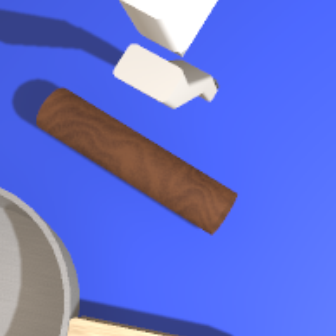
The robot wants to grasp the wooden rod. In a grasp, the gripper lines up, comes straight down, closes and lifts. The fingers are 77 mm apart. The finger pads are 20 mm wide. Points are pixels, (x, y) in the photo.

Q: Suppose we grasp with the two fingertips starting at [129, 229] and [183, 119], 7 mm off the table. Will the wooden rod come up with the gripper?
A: Yes.
